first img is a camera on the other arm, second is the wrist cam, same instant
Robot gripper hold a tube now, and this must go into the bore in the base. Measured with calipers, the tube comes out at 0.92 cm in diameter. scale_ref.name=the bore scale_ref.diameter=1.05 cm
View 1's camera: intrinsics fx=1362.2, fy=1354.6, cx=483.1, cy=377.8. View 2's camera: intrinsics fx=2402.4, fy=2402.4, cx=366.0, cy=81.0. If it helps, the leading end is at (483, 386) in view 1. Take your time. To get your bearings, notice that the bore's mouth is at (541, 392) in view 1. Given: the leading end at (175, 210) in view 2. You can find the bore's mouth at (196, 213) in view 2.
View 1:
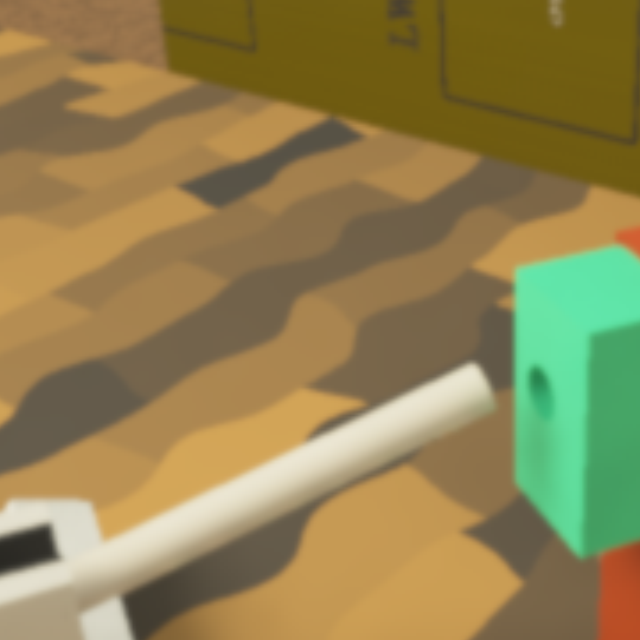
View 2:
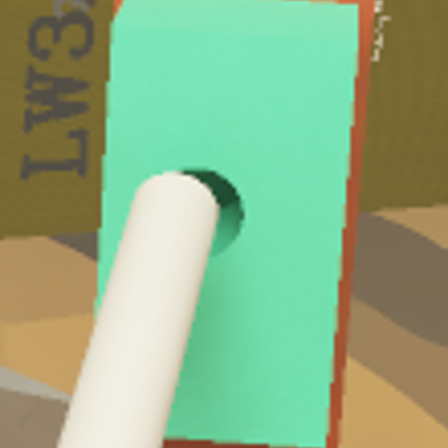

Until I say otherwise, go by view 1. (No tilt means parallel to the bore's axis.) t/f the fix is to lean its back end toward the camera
true
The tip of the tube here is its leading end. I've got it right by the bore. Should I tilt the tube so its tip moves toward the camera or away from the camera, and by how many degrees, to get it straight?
Tip away from the camera, 12°
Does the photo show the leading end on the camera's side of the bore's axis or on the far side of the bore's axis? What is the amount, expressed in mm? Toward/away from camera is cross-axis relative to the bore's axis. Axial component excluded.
0.6 mm to the camera's side
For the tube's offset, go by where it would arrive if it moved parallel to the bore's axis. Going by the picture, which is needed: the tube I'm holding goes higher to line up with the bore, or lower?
lower
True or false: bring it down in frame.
True
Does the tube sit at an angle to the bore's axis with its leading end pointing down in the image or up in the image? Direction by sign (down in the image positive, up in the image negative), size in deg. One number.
-12
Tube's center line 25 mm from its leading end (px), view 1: (357, 448)
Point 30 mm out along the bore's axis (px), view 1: (387, 433)
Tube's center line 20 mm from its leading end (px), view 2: (145, 318)
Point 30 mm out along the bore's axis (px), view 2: (175, 299)
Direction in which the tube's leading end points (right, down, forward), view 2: [0.08, -0.49, 0.87]
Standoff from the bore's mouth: 10.6 mm
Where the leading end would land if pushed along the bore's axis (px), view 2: (182, 183)
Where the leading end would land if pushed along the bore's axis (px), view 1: (536, 372)
